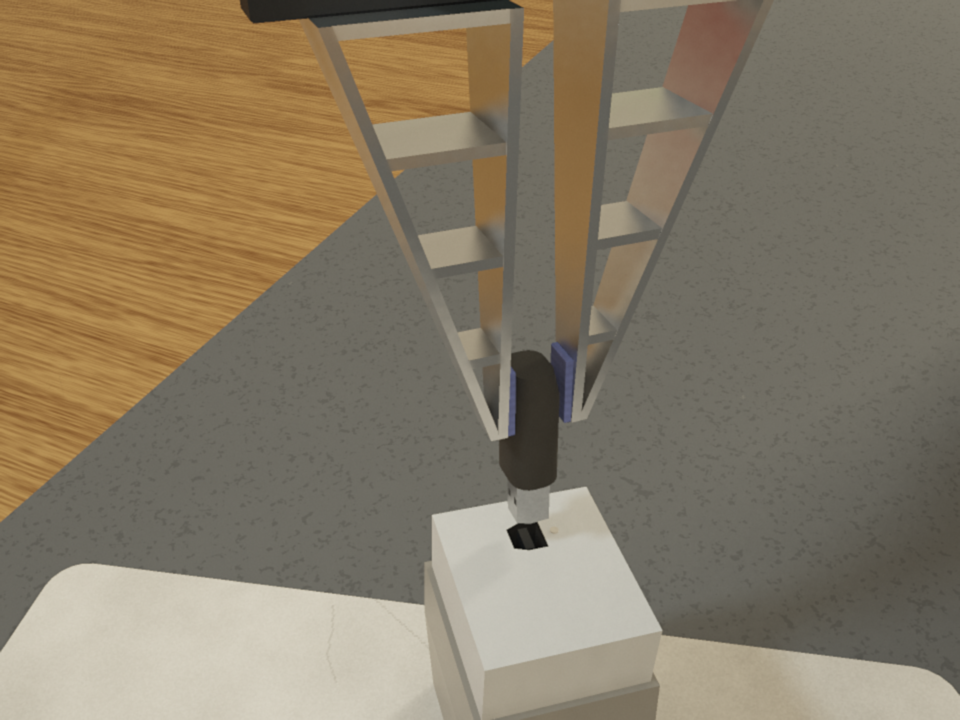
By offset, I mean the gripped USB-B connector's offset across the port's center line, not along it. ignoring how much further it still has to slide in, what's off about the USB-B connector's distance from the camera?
it's too far

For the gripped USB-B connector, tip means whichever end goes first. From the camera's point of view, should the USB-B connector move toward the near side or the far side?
Toward the near side.

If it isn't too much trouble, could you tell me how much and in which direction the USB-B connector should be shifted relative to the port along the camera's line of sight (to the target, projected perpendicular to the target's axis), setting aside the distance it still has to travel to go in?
0.8 mm toward the camera

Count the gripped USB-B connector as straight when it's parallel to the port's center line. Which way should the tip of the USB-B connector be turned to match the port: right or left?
Left

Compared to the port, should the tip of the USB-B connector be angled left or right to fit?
Left.

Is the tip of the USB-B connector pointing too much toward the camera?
Yes

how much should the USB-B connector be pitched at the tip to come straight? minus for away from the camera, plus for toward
-4.3°

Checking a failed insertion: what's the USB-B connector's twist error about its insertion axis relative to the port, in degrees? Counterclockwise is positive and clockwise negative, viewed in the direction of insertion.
4.1°
